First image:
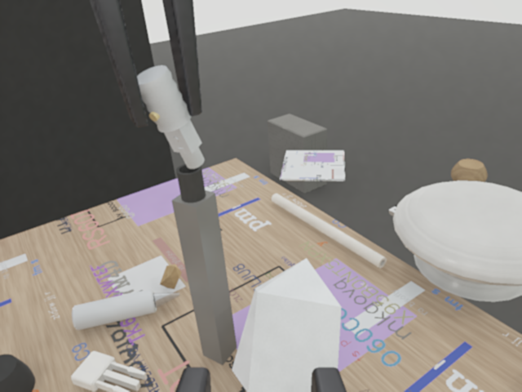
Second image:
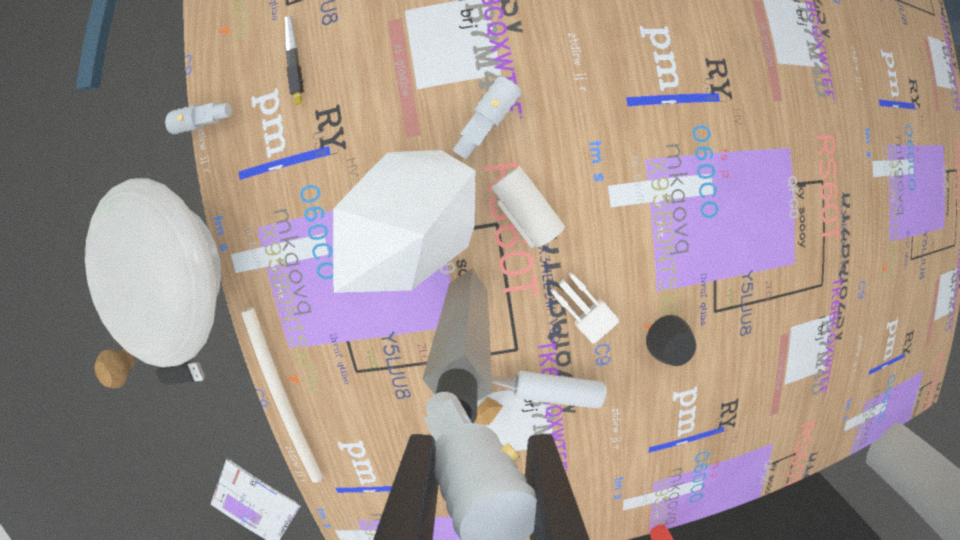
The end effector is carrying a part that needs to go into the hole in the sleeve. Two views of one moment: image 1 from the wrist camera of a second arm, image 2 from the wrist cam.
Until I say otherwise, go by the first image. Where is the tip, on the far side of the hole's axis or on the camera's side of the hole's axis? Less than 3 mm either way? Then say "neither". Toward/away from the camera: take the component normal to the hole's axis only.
Camera's side
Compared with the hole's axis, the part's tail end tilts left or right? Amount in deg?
Left, 15.4 degrees
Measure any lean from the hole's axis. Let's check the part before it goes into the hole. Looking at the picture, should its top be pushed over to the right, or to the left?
Right
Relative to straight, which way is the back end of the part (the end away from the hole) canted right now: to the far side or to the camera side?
Camera side
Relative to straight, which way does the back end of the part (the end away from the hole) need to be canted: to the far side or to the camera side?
Far side
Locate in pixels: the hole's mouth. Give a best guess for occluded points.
x=188, y=168
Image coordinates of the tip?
x=195, y=163
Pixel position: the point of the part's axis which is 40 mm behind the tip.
x=158, y=91
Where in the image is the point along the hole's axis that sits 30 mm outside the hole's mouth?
x=178, y=110
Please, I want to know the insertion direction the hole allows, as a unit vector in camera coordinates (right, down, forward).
[0.07, 0.86, 0.51]
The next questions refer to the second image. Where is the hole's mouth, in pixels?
x=454, y=413
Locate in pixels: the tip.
x=442, y=406
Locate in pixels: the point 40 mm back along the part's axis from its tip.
x=487, y=497
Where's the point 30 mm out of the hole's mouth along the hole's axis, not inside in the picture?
x=447, y=483
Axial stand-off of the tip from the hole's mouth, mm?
4 mm
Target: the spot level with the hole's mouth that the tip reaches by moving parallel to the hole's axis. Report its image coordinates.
x=444, y=397
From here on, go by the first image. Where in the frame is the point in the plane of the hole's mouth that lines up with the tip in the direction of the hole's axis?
x=197, y=171
